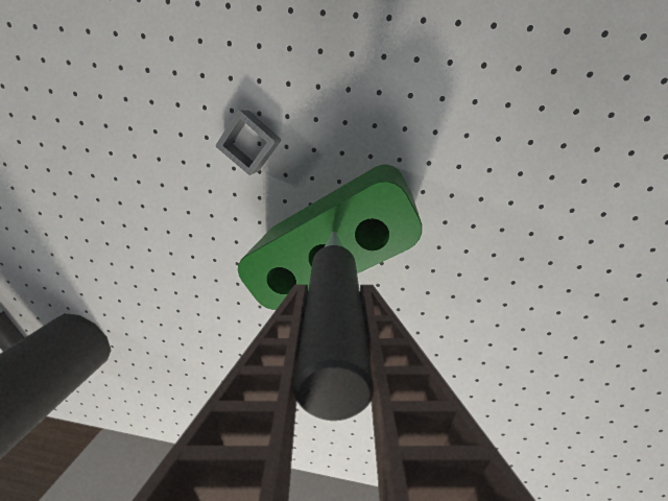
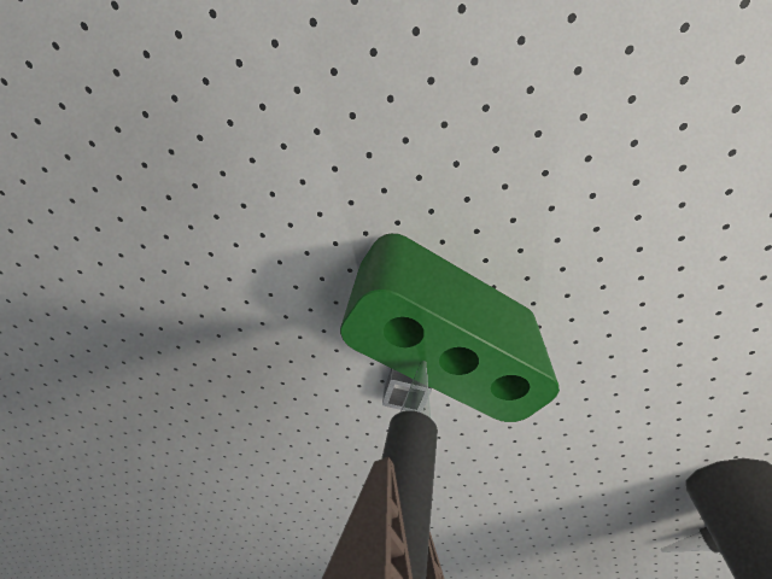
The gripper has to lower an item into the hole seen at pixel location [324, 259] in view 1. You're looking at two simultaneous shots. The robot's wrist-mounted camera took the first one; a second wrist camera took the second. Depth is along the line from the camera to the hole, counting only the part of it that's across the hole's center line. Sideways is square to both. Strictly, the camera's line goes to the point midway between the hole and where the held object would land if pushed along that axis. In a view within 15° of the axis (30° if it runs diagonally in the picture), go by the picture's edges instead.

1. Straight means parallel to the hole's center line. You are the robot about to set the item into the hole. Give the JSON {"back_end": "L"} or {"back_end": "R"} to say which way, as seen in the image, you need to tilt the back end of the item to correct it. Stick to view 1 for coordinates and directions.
{"back_end": "L"}
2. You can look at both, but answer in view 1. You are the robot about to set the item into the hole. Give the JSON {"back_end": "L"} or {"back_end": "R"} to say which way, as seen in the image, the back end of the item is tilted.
{"back_end": "R"}
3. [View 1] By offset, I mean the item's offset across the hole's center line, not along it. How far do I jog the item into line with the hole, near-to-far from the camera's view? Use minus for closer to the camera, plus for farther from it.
+14.0 mm
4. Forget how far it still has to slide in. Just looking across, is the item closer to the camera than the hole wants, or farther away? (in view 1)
closer
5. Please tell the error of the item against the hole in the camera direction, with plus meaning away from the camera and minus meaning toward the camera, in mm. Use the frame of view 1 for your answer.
-14.0 mm
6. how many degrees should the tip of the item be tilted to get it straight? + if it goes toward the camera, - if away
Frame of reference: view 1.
+4°
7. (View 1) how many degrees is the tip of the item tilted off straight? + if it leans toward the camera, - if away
-4°
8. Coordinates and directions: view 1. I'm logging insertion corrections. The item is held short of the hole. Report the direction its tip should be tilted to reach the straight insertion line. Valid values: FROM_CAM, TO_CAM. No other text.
TO_CAM
